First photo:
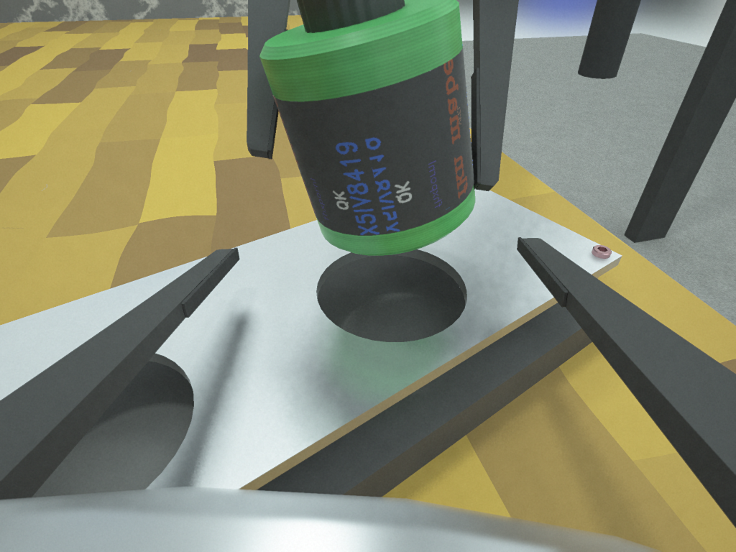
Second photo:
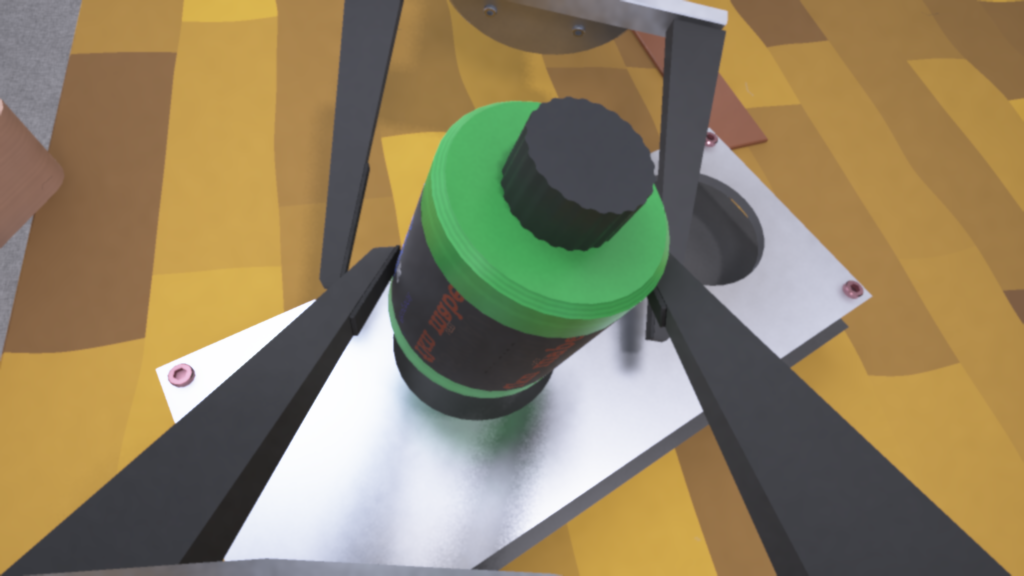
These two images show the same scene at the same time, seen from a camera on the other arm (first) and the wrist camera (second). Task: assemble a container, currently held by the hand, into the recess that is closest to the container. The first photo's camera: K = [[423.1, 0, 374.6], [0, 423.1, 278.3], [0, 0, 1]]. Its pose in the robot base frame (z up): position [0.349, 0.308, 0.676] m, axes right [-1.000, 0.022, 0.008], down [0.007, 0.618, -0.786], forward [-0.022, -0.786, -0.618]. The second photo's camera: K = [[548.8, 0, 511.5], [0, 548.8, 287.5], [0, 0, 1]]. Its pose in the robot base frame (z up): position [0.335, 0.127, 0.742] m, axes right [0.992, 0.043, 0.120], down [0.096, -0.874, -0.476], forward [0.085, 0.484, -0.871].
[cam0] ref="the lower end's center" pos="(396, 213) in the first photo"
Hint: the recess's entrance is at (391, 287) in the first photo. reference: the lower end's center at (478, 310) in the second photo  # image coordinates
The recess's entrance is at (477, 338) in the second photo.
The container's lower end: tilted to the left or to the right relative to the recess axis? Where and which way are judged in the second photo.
Left
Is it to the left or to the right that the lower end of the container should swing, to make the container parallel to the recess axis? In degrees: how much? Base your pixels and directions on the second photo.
13.0 degrees right
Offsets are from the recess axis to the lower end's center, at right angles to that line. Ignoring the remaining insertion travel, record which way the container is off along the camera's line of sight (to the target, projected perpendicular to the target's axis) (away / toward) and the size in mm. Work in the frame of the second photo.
Toward, 3.7 mm
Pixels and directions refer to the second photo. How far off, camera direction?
3.7 mm too close to the camera.
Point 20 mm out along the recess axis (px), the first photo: (393, 238)
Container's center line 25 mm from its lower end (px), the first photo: (380, 135)
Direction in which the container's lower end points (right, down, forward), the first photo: [0.22, 0.77, 0.60]
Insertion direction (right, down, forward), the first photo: [-0.01, 0.79, 0.62]
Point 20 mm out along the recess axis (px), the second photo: (481, 310)
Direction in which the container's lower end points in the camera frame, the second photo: [-0.34, 0.44, 0.83]
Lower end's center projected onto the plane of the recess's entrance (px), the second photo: (472, 349)
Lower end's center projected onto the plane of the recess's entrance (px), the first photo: (393, 280)
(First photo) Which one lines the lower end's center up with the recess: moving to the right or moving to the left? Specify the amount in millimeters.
0.7 mm left
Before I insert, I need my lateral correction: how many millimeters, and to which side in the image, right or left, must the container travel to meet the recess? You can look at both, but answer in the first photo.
0.7 mm, left
